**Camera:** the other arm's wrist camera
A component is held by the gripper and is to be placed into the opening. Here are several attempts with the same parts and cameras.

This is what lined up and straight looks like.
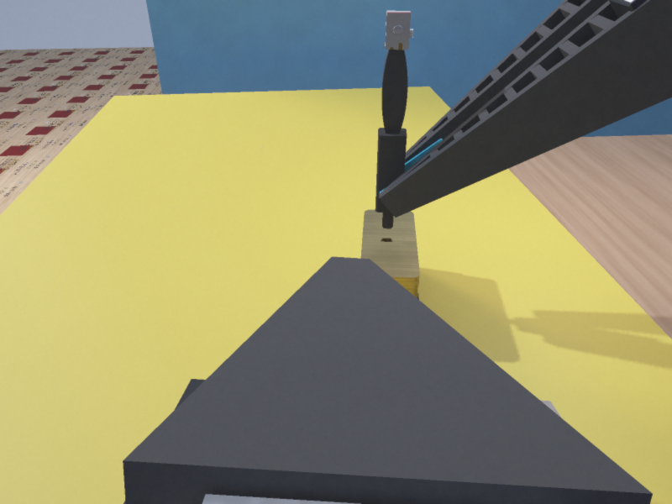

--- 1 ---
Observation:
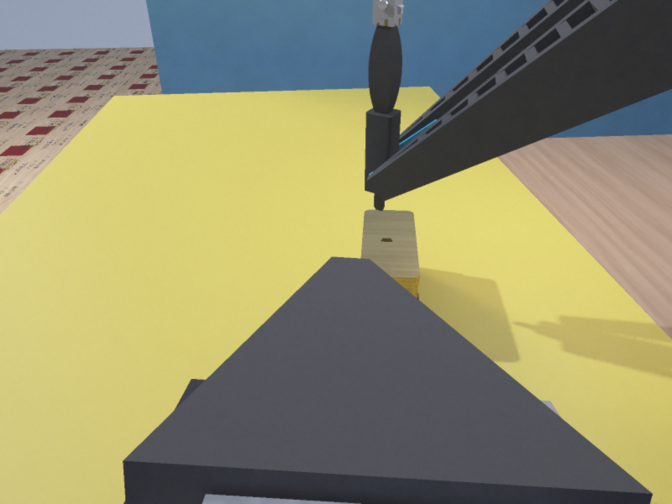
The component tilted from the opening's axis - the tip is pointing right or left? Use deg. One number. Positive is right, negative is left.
0

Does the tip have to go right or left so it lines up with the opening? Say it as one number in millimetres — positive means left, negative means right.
-3.5

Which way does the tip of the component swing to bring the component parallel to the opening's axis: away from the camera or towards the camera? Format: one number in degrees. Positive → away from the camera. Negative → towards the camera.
-3

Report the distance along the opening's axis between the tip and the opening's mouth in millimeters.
14.1 mm

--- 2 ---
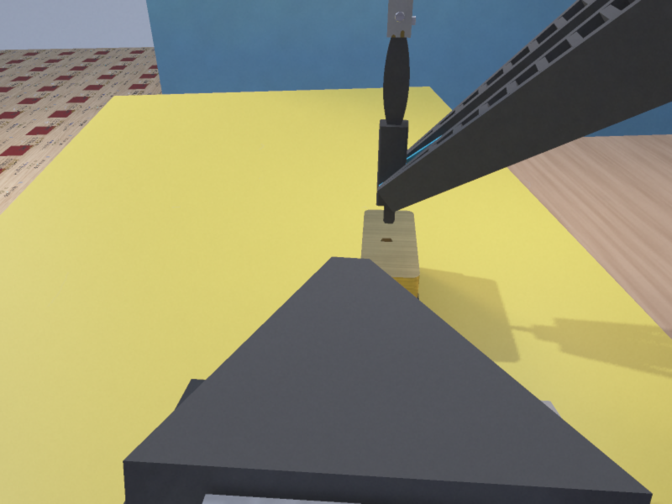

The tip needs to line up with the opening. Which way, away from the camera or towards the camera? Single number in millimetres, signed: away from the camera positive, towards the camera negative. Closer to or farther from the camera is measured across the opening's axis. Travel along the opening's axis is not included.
3.5

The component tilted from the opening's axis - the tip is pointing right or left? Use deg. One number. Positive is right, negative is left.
0

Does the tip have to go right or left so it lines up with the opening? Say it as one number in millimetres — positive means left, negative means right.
0.4

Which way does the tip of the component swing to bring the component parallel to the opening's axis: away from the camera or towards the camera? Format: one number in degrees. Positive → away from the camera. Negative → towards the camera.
1

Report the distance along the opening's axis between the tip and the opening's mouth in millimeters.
10.1 mm

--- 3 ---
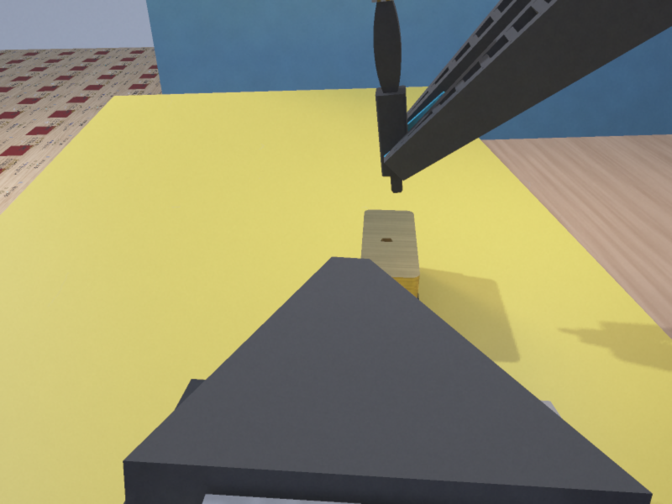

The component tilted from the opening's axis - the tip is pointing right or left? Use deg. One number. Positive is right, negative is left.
6

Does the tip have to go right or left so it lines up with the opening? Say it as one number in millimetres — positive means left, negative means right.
3.2

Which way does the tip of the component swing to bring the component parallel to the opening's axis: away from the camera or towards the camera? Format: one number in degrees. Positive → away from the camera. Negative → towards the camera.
-4

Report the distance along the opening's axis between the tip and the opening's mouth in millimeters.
22.0 mm

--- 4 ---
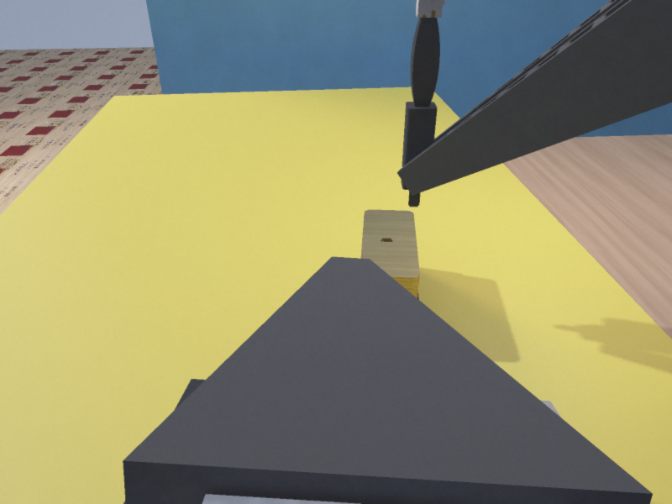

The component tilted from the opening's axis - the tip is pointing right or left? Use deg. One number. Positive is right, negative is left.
0

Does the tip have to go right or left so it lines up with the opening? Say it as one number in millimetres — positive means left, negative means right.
9.9

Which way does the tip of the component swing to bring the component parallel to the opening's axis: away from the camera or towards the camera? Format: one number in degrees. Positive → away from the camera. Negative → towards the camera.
0

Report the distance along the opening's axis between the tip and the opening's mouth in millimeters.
15.9 mm

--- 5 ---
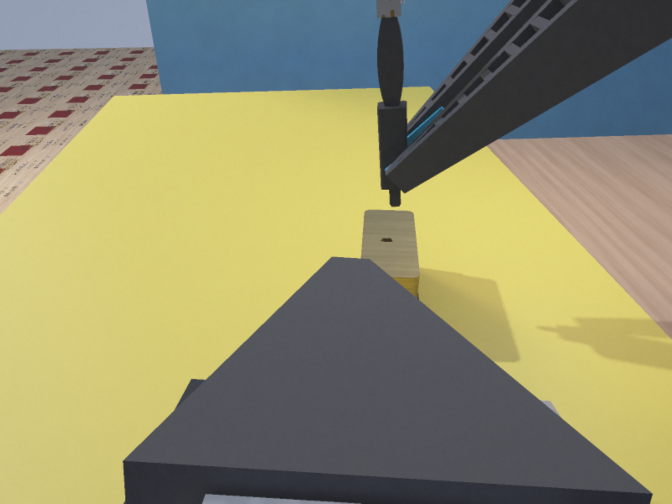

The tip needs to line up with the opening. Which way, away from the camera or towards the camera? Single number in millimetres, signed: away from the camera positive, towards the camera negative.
0.9

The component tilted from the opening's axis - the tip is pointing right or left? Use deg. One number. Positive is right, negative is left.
5

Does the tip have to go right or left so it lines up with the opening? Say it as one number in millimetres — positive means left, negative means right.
2.7

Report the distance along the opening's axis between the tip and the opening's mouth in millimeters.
16.4 mm
